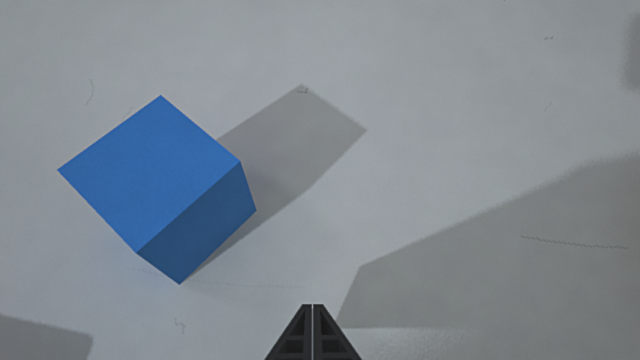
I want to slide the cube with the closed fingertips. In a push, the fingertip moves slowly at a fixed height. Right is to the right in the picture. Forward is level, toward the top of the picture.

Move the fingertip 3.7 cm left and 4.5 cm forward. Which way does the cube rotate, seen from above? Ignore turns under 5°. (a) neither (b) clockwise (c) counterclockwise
c
